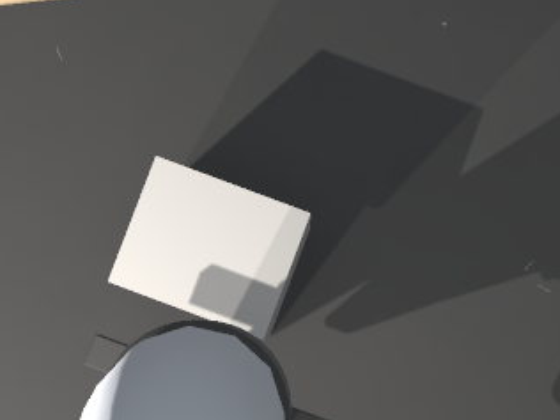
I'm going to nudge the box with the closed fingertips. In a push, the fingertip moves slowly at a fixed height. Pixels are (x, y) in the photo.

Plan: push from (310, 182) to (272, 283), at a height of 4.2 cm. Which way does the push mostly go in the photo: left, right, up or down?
down

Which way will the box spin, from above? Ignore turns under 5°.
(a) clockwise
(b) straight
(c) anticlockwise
a
